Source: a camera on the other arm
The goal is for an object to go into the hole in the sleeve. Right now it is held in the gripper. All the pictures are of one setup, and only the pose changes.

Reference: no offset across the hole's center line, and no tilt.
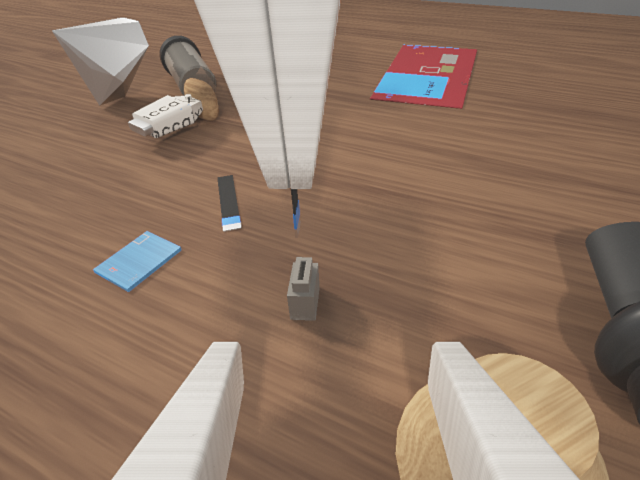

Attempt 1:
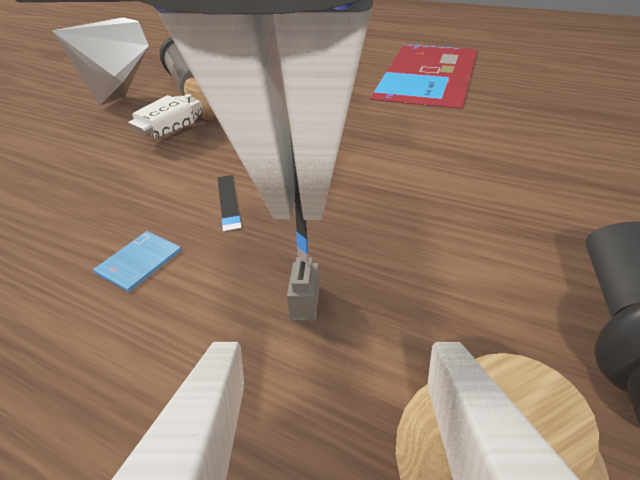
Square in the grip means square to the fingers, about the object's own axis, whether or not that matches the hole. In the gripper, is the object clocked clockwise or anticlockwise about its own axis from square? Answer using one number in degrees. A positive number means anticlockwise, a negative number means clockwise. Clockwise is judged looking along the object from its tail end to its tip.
31

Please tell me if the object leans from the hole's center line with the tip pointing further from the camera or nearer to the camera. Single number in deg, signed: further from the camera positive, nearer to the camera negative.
-19

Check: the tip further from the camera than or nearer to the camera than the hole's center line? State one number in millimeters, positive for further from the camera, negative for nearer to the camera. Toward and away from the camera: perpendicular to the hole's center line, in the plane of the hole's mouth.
2

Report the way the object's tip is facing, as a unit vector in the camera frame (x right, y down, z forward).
[0.04, 0.93, 0.37]

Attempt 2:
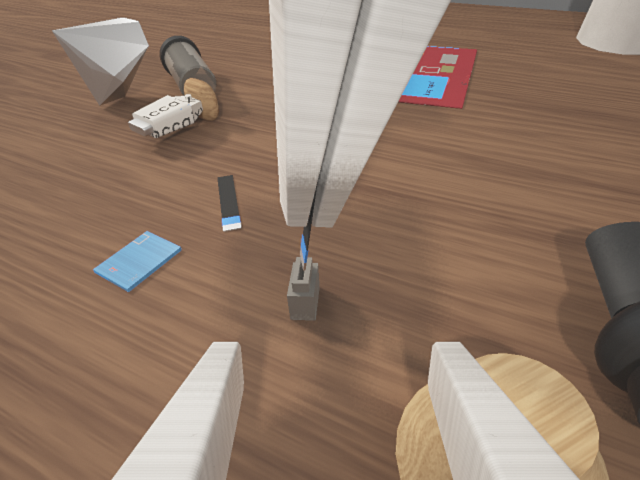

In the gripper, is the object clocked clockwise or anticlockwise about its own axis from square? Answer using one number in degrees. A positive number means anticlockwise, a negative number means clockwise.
-2

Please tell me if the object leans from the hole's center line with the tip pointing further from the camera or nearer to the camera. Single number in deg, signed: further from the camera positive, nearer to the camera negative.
2

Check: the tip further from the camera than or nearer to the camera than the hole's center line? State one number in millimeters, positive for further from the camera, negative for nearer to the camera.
-2

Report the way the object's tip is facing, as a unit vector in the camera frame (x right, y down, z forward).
[-0.12, 0.74, 0.66]
